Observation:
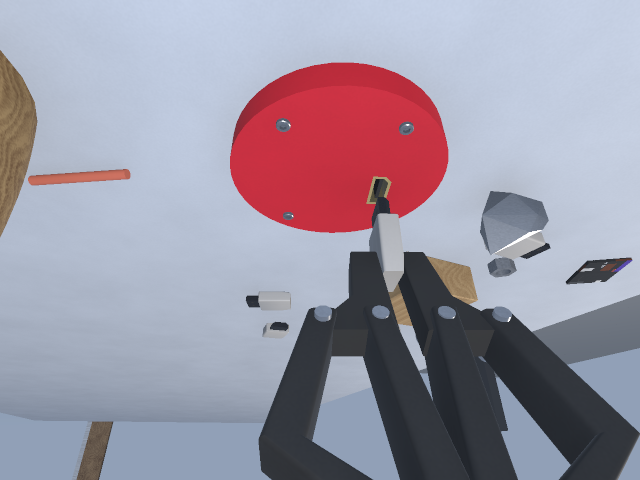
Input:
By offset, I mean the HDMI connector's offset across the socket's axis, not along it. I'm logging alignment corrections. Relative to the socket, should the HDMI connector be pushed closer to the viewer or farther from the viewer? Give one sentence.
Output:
It should be pushed closer to the viewer.
